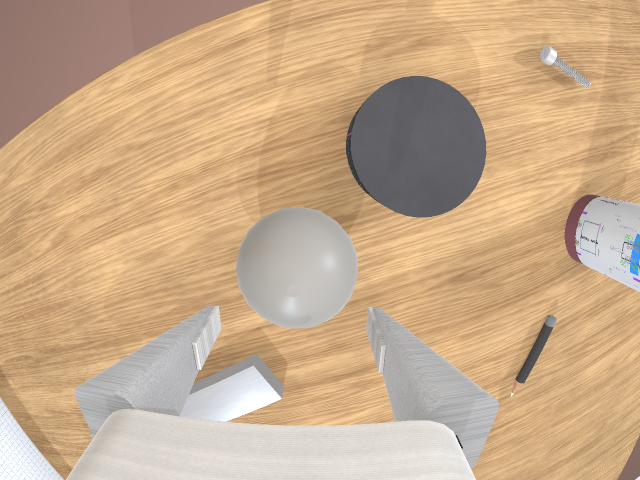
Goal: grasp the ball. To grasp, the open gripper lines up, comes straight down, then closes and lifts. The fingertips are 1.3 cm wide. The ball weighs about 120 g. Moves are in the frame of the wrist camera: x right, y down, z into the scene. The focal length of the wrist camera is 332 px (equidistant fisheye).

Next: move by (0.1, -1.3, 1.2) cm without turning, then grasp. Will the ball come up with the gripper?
No

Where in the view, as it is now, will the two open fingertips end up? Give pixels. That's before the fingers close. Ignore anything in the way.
(227, 287) and (365, 288)

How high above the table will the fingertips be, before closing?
6.5 cm

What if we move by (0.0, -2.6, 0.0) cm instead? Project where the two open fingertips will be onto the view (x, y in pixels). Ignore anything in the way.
(218, 265) and (367, 265)

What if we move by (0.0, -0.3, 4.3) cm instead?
(240, 296) and (357, 297)
